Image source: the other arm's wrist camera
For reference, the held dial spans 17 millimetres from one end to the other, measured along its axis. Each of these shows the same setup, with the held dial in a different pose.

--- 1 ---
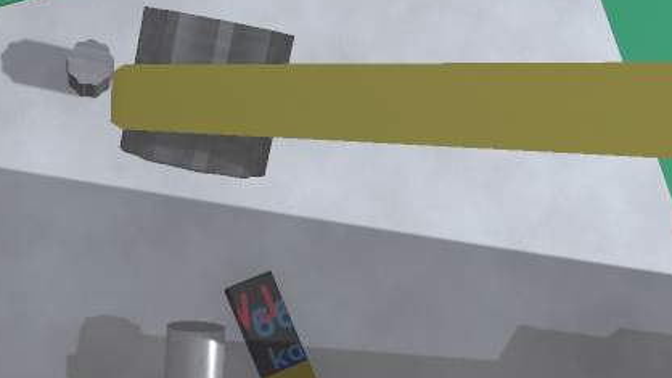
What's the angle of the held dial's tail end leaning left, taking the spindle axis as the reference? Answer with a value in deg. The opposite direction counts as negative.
-8

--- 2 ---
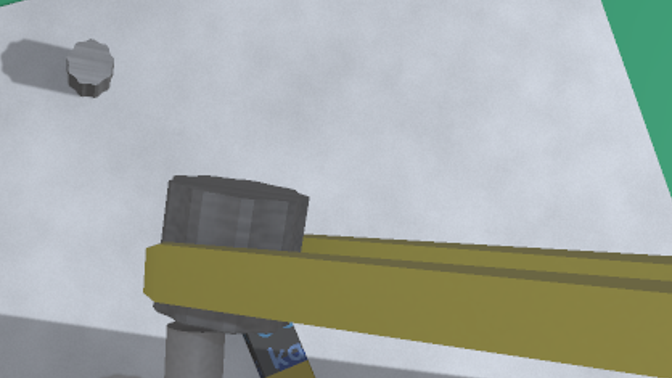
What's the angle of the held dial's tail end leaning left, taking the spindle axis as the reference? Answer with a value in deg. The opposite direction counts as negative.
-5

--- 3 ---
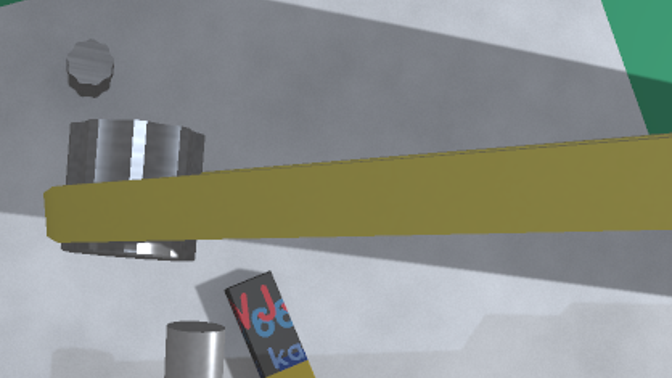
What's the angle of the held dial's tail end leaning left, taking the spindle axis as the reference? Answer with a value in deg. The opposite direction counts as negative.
-2

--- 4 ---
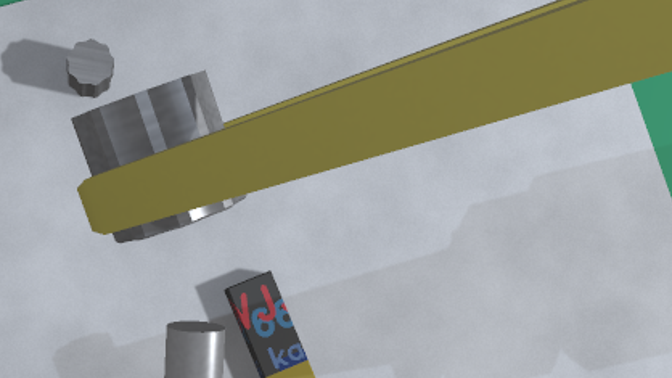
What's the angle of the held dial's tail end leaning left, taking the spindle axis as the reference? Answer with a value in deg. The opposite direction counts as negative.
22

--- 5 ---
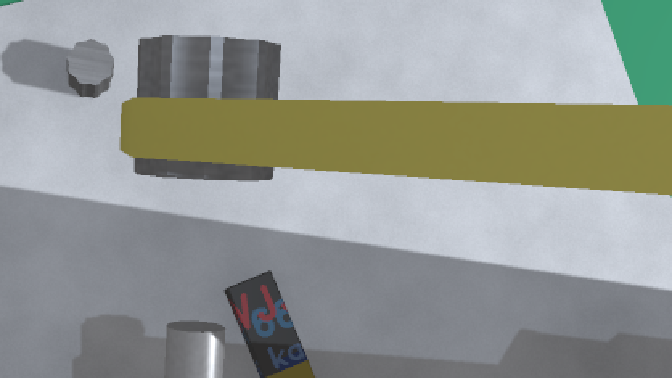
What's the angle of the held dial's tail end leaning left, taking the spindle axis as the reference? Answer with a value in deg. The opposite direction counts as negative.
0

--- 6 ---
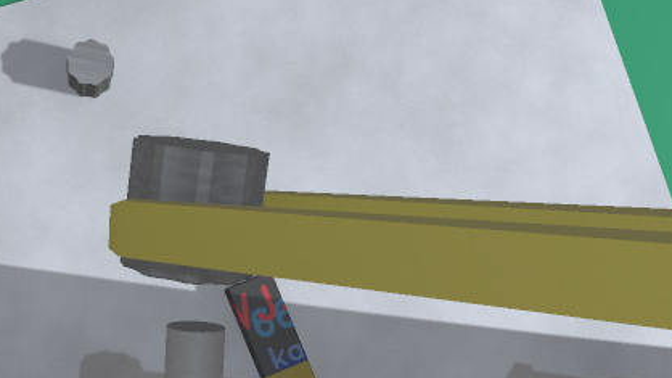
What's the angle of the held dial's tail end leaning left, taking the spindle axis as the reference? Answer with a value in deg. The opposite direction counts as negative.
-4

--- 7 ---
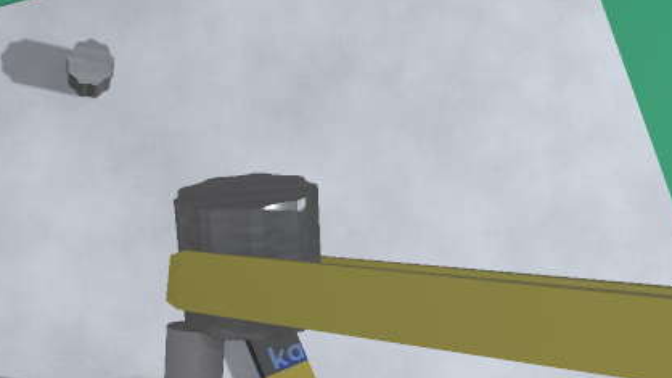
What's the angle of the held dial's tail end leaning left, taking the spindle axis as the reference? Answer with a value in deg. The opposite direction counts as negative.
7

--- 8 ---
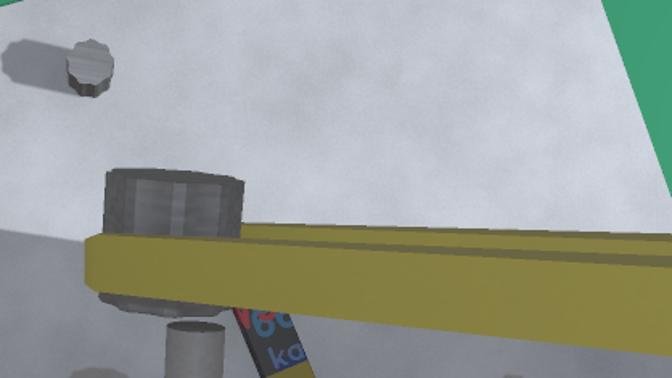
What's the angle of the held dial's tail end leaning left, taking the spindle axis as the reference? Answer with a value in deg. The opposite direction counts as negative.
-2
